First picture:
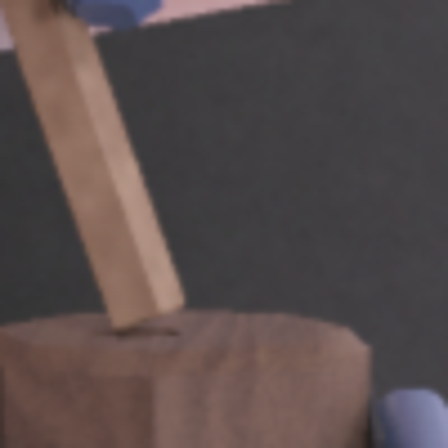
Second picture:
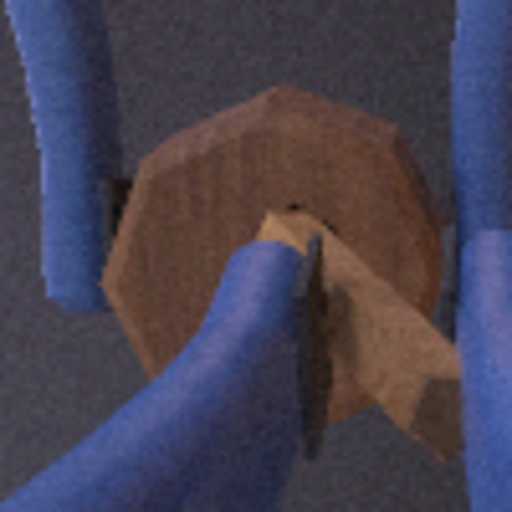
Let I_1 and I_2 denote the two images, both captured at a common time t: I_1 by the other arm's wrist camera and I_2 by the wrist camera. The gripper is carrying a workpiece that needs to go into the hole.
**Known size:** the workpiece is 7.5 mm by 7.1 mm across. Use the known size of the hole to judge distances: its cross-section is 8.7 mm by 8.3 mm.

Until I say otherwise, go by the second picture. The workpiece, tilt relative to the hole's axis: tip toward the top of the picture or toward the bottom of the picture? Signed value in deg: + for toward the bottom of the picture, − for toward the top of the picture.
-2
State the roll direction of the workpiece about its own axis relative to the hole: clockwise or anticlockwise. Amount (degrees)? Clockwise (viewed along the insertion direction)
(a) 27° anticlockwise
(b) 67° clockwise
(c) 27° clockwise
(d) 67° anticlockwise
a
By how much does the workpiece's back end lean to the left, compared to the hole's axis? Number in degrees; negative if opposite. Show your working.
Tip at (285, 240)
50 mm back along its center line: (425, 387)
If it were straight, that would be at (206, 381)
The difference has a component of 214.8 px to the right
At about 12.91 px/mm, that's 214.8 / 12.91 = 16.6 mm
Its back end leans asin(16.6 / 50) = 19° that way, so its tip points to the left
Final answer: -19
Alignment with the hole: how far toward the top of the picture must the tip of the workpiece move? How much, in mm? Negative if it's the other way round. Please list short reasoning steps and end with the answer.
Tip at (285, 240), hole at (296, 245)
Gap along the axis ≈ 1.2 mm
Pushed straight in, it lands at (286, 237)
Its miss has a component of 7.7 px toward the top of the picture
Scale that way ≈ 8.99 px/mm
Offset = 7.7 / 8.99 = 0.9 mm
Final answer: -0.9
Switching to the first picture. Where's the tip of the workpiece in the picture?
(147, 320)
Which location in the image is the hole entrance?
(137, 332)
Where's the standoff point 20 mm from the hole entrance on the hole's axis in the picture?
(136, 121)
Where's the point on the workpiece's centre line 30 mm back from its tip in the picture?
(41, 20)
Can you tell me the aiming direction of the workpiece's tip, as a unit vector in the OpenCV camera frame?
[0.33, 0.94, 0.02]
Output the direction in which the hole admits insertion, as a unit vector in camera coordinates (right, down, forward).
[0.00, 1.00, 0.07]
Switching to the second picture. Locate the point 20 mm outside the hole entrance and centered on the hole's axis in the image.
(273, 291)
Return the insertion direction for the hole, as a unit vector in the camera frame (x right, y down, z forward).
[0.01, -0.13, 0.99]
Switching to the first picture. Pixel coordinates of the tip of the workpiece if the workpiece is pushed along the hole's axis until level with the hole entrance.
(147, 333)
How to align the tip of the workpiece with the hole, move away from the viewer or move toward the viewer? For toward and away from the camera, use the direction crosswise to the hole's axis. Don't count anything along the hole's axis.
Away
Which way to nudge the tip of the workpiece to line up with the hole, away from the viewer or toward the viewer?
Away
